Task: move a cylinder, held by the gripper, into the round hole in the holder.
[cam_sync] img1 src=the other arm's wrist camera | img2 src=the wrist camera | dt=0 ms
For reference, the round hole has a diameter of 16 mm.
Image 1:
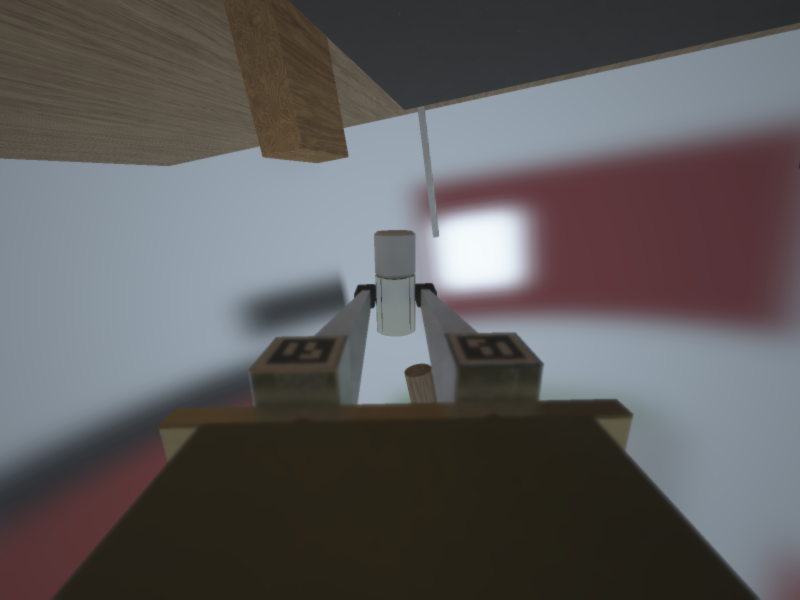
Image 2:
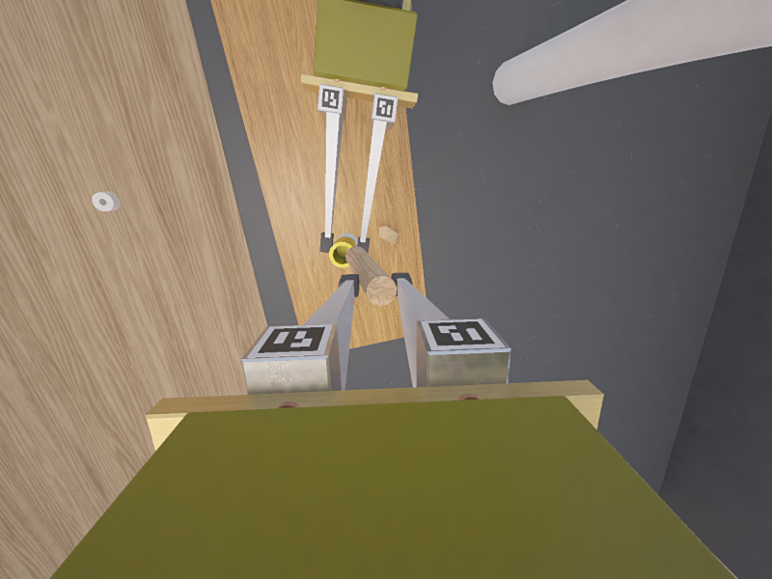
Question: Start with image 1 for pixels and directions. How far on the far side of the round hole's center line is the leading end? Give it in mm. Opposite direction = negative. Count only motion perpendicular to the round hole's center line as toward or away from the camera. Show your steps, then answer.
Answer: Image 1: leading end at [417, 370], round hole at [396, 329]
Image 2: leading end at [356, 256], round hole at [342, 255]
Let g be the gap along the axis, d the offset away from image 1's camera, and s the offset to the right in image 1
s ≈ 12.0 mm
In image 1 it looks 23.3 mm out along the axis: 0.94 g - 0.35 d + 0.01 s = 23.3
In image 2 it looks -3.3 mm out along the axis: 0.22 g + 0.92 d - 0.32 s = -3.3
Solving: g = 22.8 mm, d = -4.9 mm
=> -4.9
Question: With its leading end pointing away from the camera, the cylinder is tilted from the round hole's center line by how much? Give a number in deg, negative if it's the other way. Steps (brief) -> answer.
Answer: Leading end at [417, 370]
10 mm back along its center line: [421, 385]
If it were straight, that would be at [417, 385]
The difference has a component of 0.1 px towards the camera
At about 0.89 px/mm, that's 0.1 / 0.89 = 0.1 mm
Its back end leans asin(0.1 / 10) = 1° that way, so its leading end points away from the camera
=> +1
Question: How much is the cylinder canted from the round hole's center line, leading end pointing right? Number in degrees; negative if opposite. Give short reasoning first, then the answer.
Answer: Leading end at [417, 370]
10 mm back along its center line: [421, 385]
If it were straight, that would be at [417, 385]
The difference has a component of 3.4 px right
At about 1.73 px/mm, that's 3.4 / 1.73 = 2.0 mm
Its back end leans asin(2.0 / 10) = 12° that way, so its leading end points left
=> -12
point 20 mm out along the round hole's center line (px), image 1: [396, 361]
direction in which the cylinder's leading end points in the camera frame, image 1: [-0.21, -0.95, -0.24]
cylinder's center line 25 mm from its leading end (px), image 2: [361, 263]
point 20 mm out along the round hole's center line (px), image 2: [340, 260]
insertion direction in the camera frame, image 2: [-0.04, -0.30, 0.95]
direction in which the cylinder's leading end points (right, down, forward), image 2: [-0.23, -0.29, 0.93]
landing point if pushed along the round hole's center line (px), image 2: [357, 250]
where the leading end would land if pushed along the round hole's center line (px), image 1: [417, 332]
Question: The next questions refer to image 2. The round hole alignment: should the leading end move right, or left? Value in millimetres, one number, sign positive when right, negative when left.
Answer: -12.5
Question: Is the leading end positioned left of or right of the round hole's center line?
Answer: right
